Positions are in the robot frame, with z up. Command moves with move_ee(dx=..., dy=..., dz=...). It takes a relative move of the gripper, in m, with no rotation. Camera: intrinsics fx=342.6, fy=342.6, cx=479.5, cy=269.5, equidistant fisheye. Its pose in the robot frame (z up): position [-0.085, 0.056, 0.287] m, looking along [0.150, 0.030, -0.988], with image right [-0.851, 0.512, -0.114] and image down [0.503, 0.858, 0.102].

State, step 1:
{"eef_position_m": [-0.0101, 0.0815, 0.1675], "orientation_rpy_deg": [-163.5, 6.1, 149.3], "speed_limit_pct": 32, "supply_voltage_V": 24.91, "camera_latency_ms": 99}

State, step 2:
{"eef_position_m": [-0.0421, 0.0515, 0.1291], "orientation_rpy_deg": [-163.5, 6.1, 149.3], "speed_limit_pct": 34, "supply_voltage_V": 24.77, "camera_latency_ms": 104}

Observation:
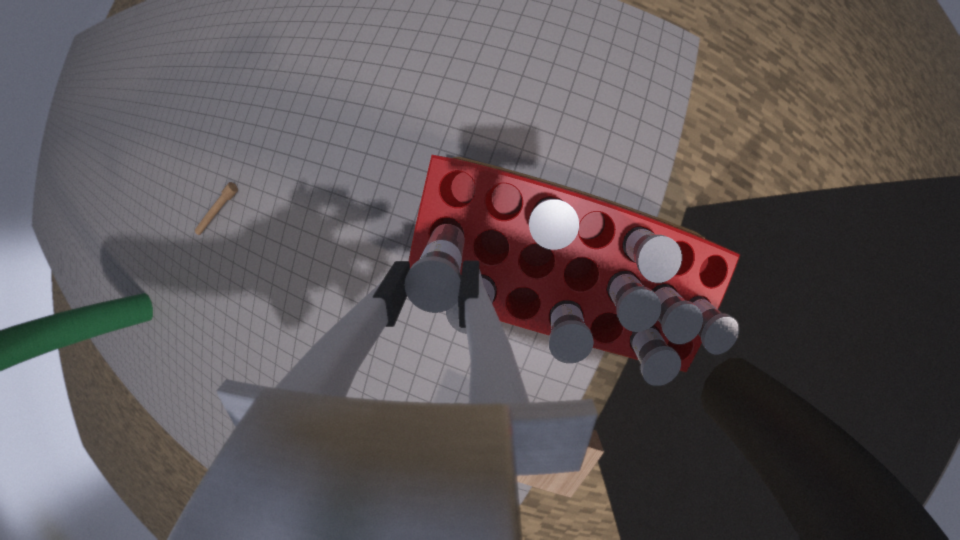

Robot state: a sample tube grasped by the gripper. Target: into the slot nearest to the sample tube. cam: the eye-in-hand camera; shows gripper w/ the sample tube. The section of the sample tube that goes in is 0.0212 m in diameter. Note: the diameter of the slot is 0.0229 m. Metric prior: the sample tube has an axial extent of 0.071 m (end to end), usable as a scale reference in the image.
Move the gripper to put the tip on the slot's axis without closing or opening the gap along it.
move_ee(dx=0.0014, dy=-0.0031, dz=0.0002)
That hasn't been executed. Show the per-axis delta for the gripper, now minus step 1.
[-0.0320, -0.0300, -0.0384]
